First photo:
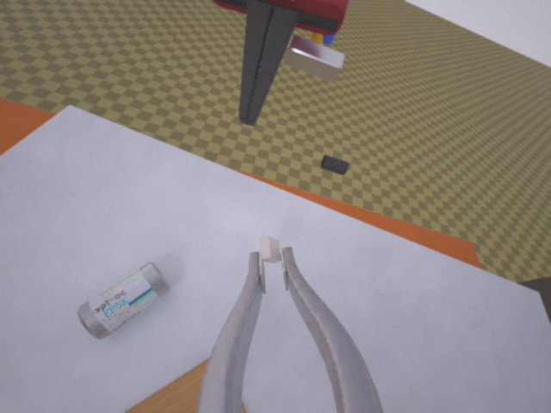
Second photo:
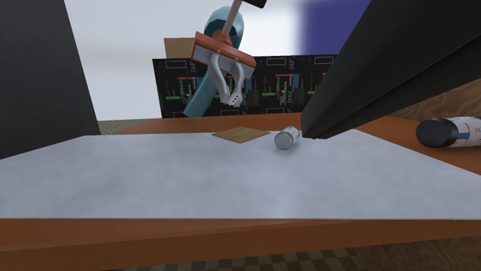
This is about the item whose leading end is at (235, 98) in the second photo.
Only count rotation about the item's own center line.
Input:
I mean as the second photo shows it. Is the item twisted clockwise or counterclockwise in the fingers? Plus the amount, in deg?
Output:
clockwise, 27°
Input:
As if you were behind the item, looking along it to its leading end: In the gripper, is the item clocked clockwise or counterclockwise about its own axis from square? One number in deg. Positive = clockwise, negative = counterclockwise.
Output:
-27
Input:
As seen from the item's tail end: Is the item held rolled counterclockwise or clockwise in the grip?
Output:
counterclockwise
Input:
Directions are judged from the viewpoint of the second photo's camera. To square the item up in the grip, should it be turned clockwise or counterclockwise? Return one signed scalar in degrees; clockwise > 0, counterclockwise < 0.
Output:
-27
